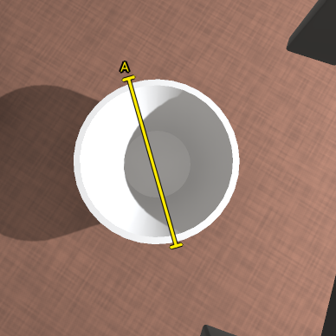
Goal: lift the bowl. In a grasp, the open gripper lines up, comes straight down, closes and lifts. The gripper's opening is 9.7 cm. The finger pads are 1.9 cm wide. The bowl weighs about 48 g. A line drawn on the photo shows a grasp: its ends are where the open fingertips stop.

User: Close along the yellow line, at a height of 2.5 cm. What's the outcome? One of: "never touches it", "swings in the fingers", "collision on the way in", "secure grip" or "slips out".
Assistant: secure grip
